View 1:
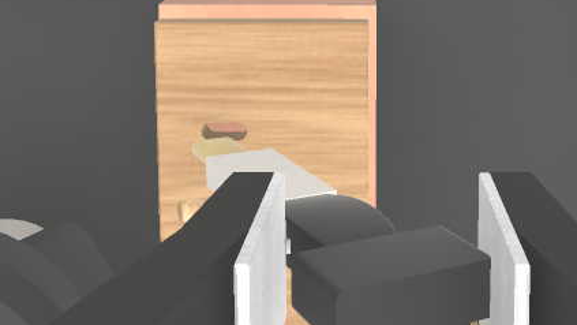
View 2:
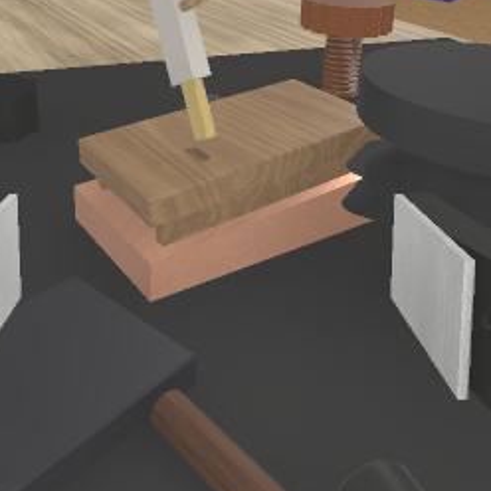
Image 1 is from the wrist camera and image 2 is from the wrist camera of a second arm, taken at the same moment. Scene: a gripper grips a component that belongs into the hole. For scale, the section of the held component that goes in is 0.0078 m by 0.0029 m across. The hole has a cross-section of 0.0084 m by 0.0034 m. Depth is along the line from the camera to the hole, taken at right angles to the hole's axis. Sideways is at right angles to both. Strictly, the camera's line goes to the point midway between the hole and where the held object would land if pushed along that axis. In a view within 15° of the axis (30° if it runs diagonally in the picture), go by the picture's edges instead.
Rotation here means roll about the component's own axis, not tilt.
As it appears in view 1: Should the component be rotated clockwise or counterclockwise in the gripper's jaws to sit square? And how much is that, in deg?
counterclockwise, 0.4 deg
